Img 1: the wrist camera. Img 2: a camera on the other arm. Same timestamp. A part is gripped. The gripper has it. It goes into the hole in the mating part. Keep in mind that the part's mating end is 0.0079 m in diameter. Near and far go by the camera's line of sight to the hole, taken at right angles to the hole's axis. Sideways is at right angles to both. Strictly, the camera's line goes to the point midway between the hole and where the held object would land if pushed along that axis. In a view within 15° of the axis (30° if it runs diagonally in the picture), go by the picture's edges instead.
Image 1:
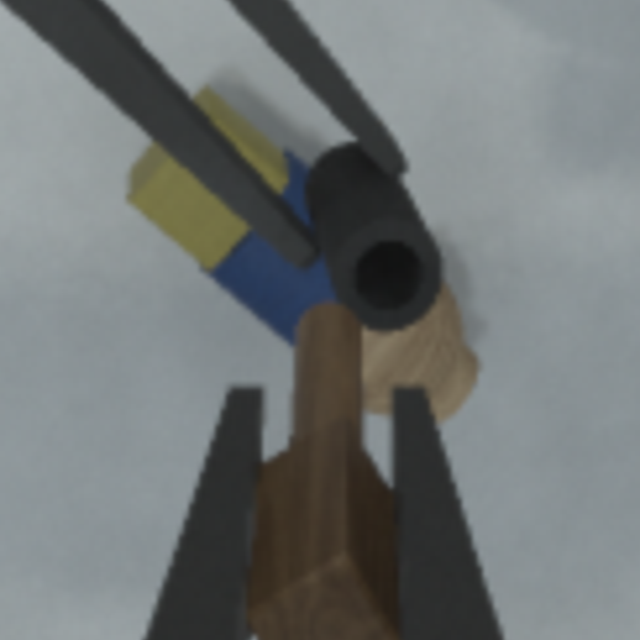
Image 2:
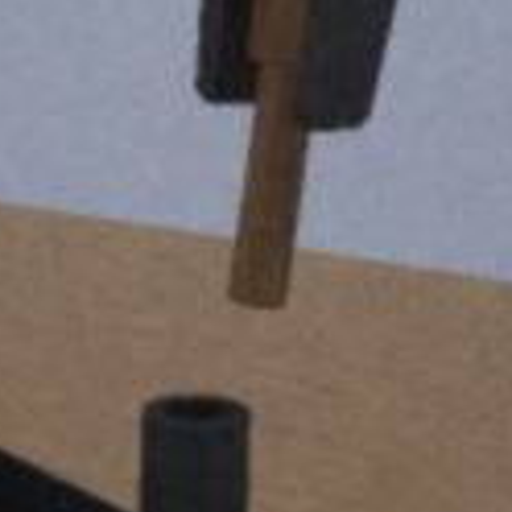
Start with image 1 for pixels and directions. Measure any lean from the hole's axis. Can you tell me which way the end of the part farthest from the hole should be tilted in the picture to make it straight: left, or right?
Right
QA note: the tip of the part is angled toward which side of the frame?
Right
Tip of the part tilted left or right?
Right
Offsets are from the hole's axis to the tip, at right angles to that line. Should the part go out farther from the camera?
Yes
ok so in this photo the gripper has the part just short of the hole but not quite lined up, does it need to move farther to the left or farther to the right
farther to the right
